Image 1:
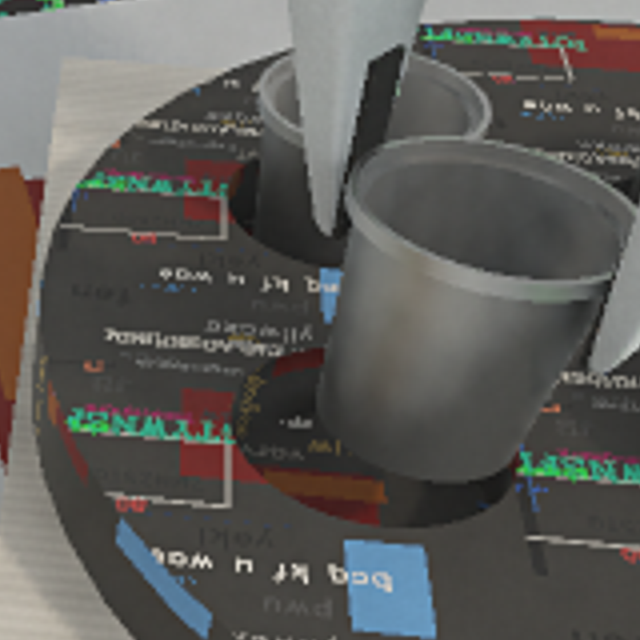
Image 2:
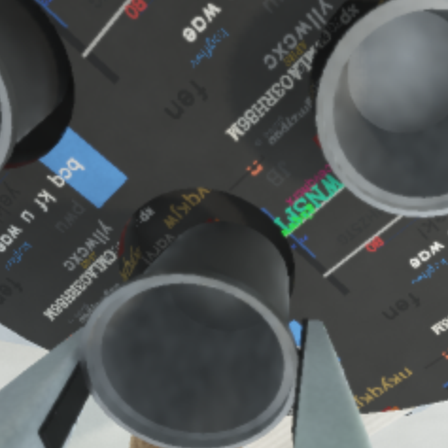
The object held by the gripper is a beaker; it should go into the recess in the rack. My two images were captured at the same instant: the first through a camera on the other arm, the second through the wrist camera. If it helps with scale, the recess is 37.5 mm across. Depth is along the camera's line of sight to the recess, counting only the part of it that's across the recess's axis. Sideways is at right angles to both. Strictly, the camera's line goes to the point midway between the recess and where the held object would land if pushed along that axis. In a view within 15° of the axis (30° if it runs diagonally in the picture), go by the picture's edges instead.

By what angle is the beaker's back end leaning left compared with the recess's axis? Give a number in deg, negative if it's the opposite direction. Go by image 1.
-2
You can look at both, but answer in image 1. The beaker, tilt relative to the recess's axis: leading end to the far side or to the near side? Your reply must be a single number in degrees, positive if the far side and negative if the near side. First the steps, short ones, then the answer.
If it were straight, the beaker would be seen about 54° from end-on
It's seen about 57° from end-on
Its back end leans 57 - 54 = 3° to the far side, so its leading end points to the near side
Answer: -3
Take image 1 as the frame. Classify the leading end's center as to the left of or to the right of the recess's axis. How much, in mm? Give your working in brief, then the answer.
Leading end at [415, 419], recess at [373, 431]
Gap along the axis ≈ 4.8 mm
Pushed straight in, it lands at [406, 447]
Its miss has a component of 36.8 px right
Scale that way ≈ 7.93 px/mm
Offset = 36.8 / 7.93 = 4.6 mm
Answer: right, 4.6 mm
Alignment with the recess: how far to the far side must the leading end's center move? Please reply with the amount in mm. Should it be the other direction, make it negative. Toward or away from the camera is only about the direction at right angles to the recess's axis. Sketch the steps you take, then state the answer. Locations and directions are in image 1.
Image 1: leading end at [415, 419], recess at [373, 431]
Image 2: leading end at [225, 279], recess at [207, 269]
Let g be the gap along the axis, d the offset away from image 1's camera, and s the offset to the right in image 1
s ≈ 4.6 mm
In image 1 it looks 2.8 mm out along the axis: 0.8 g + 0.6 d - 0.01 s = 2.8
In image 2 it looks 0.4 mm out along the axis: 0.56 g - 0.51 d - 0.66 s = 0.4
Solving: g = 4.7 mm, d = -1.6 mm
Answer: 1.6
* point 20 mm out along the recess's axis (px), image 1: [412, 303]
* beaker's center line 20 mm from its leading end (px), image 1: [468, 282]
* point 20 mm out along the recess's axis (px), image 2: [183, 327]
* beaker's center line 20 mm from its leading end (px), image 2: [204, 334]
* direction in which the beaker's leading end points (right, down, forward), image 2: [0.01, -0.42, 0.91]
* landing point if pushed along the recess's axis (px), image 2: [229, 267]
